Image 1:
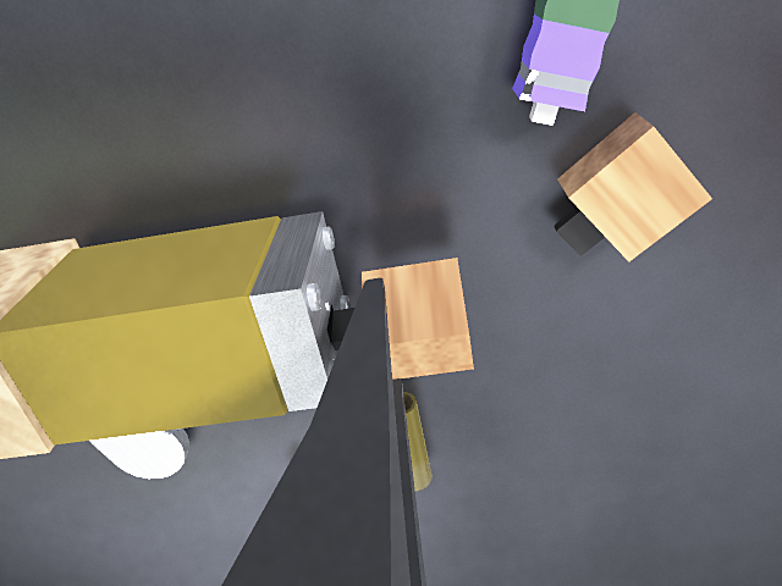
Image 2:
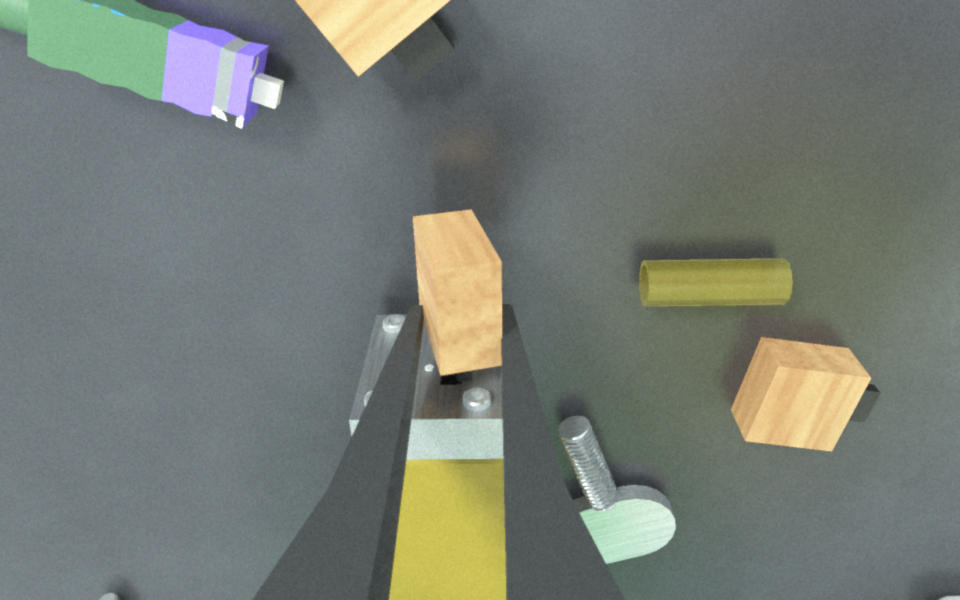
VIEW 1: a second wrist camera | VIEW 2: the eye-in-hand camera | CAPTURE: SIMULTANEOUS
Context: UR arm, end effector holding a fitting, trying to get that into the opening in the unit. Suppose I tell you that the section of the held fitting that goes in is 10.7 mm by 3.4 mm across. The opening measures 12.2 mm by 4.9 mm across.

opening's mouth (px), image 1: (331, 324)
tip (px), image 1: (333, 330)
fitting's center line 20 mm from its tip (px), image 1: (412, 319)
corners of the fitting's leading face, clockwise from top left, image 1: (333, 311), (336, 319), (334, 349), (331, 341)
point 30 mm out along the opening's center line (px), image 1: (450, 307)
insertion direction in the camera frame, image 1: [-0.99, 0.14, 0.10]
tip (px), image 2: (460, 367)
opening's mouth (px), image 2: (452, 368)
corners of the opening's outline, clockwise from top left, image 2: (443, 353), (463, 352), (461, 384), (439, 384)
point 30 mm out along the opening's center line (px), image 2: (445, 252)
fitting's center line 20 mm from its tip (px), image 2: (456, 292)
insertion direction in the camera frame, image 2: [0.02, 0.86, 0.51]
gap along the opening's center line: 0 mm
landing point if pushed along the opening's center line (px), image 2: (460, 368)
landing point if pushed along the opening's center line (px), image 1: (333, 330)

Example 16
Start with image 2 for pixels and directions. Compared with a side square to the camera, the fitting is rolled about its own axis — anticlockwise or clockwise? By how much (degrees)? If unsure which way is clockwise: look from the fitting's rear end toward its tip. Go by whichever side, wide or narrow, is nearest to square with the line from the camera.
10.7° anticlockwise

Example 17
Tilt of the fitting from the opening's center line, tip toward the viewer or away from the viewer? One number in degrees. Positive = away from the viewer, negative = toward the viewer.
0.0

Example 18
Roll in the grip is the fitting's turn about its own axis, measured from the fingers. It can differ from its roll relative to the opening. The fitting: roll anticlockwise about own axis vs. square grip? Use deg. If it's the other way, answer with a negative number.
14.4

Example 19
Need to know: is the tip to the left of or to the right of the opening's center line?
right

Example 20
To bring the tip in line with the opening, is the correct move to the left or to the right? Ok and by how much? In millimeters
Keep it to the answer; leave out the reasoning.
2 mm left

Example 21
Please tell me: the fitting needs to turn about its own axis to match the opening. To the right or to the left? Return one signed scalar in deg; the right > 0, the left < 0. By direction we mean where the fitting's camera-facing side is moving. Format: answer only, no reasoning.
-14.4

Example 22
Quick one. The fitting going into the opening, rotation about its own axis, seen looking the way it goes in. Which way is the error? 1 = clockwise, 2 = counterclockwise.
2

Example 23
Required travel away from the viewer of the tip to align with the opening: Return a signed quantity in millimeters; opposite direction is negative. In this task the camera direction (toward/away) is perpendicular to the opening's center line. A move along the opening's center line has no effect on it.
0

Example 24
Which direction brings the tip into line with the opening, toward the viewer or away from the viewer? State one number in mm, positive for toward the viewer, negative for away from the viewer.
0

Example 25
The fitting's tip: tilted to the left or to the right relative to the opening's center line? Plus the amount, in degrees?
0.0°
